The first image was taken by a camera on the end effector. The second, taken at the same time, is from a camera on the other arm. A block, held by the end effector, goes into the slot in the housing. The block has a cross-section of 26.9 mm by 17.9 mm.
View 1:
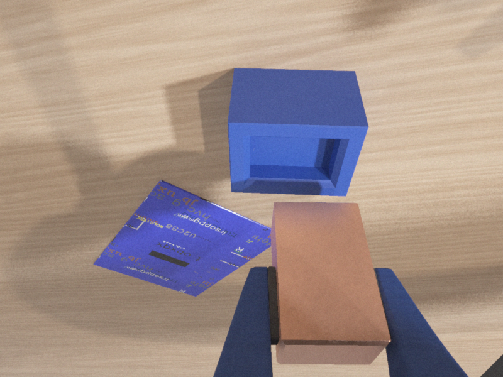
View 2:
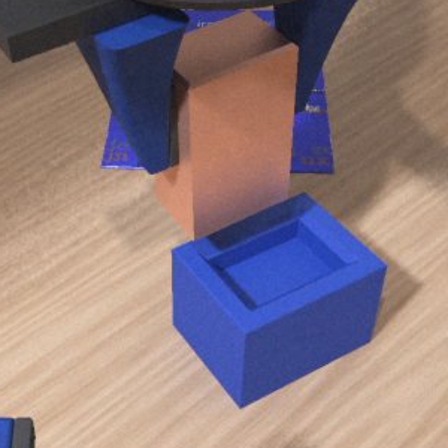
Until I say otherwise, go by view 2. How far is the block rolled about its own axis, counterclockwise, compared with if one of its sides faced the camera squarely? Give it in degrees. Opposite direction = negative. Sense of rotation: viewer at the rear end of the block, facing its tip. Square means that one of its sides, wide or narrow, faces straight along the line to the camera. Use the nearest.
33

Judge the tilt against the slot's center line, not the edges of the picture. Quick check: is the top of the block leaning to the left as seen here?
Yes.

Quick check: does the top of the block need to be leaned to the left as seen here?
No.

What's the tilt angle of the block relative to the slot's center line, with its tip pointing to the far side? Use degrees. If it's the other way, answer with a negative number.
2

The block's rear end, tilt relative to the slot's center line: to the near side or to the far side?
near side

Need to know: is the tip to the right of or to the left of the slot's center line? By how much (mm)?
left, 14.6 mm

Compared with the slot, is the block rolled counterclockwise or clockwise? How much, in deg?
clockwise, 1°

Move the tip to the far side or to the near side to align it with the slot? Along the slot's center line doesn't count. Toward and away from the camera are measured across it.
near side

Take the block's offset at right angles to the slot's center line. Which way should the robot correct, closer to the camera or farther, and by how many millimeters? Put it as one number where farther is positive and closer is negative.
-6.9 mm
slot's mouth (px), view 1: (292, 163)
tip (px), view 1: (311, 217)
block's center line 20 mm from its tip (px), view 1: (318, 269)
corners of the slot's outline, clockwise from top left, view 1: (249, 140), (341, 143), (330, 184), (249, 181)
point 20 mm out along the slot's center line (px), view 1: (294, 212)
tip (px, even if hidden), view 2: (221, 201)
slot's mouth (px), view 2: (277, 256)
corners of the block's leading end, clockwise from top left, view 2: (161, 201), (245, 165), (282, 200), (195, 240)
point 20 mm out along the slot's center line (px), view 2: (283, 195)
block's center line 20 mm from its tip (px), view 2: (221, 137)
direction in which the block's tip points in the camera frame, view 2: [0.08, 0.70, 0.71]
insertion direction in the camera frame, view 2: [0.05, 0.72, 0.69]
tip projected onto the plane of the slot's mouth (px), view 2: (220, 233)
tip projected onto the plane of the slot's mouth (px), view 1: (309, 192)
